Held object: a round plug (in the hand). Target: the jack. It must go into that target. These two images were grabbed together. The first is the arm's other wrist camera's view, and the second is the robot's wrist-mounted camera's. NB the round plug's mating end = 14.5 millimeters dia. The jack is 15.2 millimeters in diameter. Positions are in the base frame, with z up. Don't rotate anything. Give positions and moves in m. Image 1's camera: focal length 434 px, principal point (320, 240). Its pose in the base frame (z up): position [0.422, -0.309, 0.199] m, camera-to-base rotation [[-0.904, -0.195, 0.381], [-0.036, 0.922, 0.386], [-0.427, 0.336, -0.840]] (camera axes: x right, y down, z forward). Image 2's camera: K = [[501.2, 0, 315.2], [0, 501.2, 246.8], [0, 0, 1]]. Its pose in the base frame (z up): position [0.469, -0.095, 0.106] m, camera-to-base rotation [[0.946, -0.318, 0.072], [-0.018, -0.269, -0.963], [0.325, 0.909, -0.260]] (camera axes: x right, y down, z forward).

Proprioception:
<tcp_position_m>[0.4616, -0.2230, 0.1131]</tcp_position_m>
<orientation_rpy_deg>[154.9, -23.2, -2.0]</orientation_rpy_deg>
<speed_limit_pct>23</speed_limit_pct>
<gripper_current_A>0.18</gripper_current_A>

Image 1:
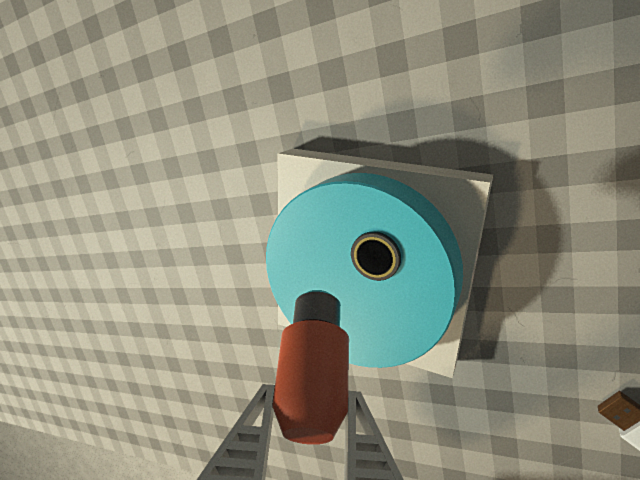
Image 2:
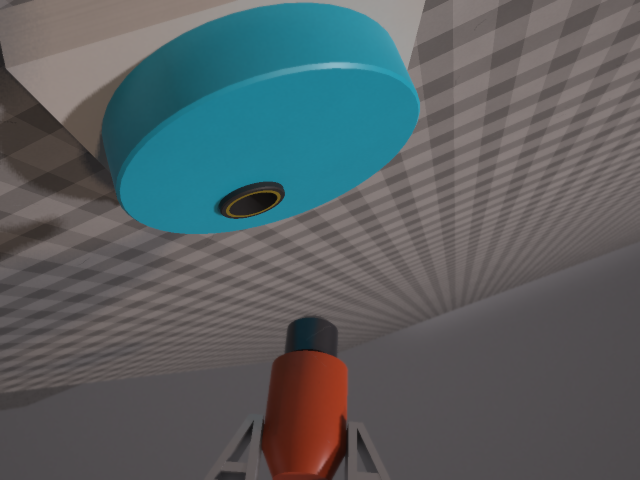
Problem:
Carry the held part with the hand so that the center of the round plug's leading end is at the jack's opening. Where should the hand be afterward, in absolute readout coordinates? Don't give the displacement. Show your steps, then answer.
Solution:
Now at [0.4616, -0.2230, 0.1131]
Move by [-0.0053, 0.0007, -0.0404]
x: 0.4616 - 0.0053 = 0.4563
y: -0.2230 + 0.0007 = -0.2223
z: 0.1131 - 0.0404 = 0.0727
Answer: [0.4563, -0.2223, 0.0727]
